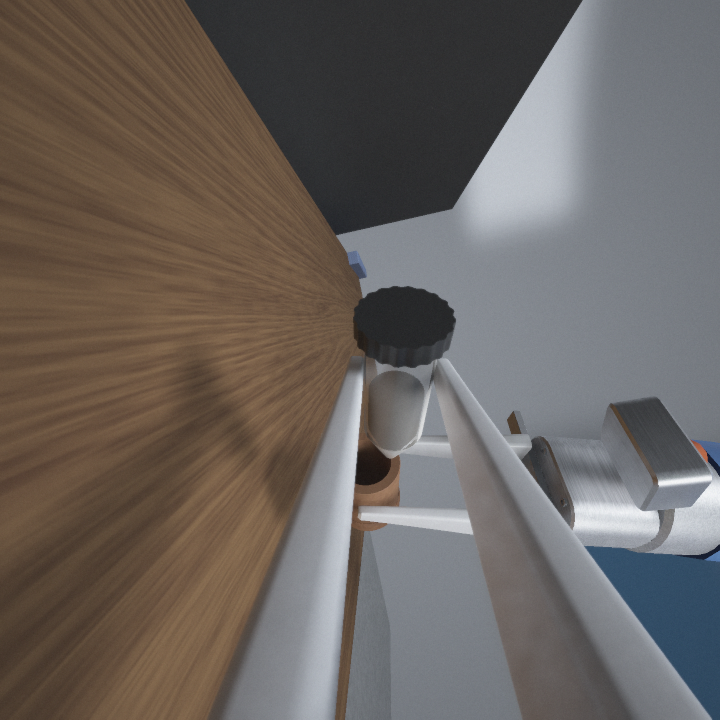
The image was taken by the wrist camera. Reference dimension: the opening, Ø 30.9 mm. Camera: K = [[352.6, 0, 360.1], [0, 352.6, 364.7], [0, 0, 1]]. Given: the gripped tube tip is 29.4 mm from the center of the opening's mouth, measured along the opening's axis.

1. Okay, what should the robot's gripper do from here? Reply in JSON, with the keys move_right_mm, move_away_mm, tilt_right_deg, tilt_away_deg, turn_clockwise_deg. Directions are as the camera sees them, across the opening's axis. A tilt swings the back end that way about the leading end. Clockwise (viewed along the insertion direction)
{"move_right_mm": -13.8, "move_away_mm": 11.8, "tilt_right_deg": -2, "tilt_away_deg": 1, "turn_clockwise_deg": 0}

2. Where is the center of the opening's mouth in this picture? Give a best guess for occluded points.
(365, 461)

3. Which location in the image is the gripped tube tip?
(390, 452)

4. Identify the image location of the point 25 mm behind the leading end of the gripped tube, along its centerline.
(393, 424)

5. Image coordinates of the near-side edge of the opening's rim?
(365, 485)

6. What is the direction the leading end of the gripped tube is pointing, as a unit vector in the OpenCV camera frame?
[0.01, 0.70, 0.72]

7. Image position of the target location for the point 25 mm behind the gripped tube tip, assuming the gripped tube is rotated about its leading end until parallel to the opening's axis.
(391, 423)

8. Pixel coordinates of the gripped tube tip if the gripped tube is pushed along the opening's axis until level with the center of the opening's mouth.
(389, 479)

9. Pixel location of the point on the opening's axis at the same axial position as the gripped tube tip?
(364, 433)
